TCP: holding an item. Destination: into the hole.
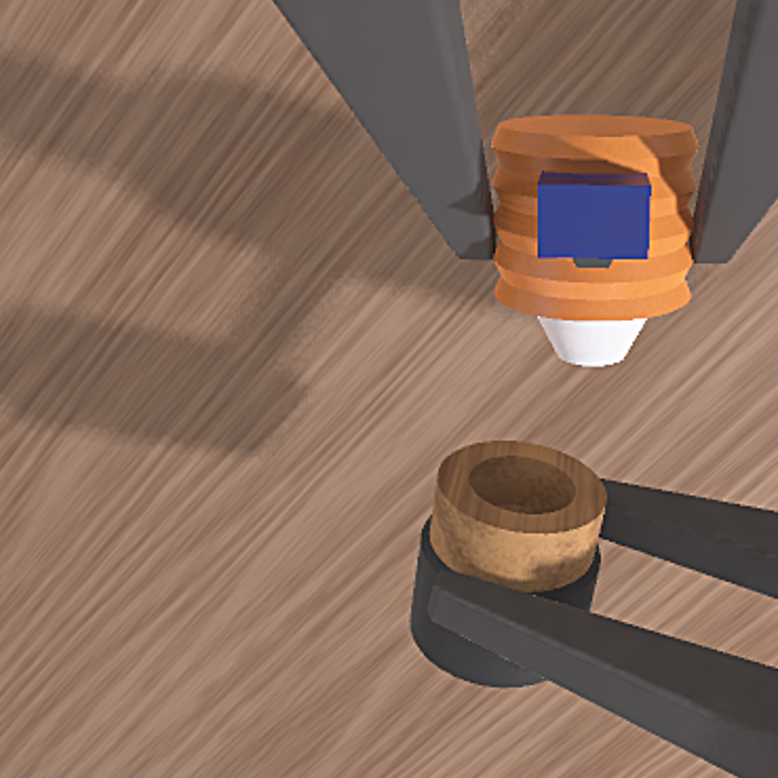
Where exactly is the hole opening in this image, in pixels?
(523, 483)
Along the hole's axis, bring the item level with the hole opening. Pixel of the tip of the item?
(563, 491)
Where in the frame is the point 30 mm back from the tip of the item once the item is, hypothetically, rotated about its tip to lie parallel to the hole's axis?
(626, 181)
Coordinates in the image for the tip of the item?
(591, 353)
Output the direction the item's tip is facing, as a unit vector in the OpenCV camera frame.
[-0.02, 0.94, 0.35]
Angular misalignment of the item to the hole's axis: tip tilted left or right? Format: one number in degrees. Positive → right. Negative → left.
10
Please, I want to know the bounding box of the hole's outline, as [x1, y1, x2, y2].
[469, 455, 575, 514]
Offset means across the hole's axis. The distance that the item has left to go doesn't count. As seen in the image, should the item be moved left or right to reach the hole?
Left
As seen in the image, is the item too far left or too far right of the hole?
Too far right
